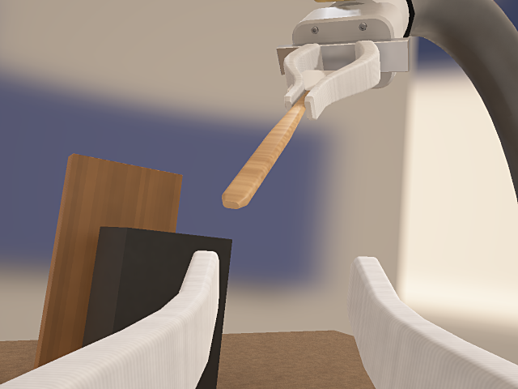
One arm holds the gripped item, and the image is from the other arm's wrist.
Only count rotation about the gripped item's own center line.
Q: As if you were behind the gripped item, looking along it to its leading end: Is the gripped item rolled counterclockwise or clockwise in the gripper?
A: counterclockwise
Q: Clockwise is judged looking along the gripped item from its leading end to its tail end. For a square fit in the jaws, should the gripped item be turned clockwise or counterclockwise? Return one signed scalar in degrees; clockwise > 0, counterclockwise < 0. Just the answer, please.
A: -4
